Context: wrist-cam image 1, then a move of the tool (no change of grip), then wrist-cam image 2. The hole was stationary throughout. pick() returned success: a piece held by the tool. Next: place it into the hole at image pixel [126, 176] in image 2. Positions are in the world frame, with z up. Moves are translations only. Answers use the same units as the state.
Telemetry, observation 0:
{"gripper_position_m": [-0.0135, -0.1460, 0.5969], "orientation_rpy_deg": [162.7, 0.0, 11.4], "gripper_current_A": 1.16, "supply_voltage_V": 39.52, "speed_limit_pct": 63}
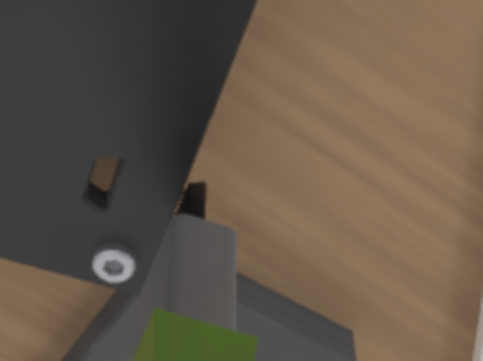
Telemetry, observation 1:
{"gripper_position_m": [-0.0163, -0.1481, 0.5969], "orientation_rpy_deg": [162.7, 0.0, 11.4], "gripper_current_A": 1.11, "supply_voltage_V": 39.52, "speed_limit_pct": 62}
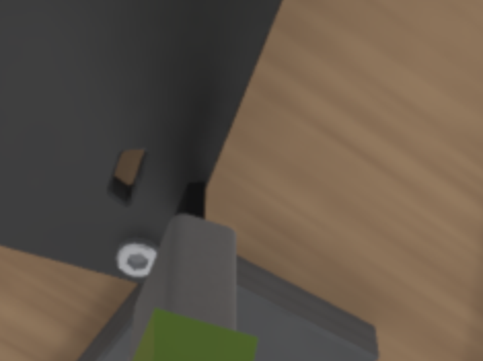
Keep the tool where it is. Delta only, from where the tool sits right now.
[0.0000, 0.0000, 0.0000]

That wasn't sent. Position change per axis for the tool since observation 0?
[-0.0028, -0.0021, 0.0000]

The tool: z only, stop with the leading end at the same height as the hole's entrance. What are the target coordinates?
[-0.0163, -0.1481, 0.5968]
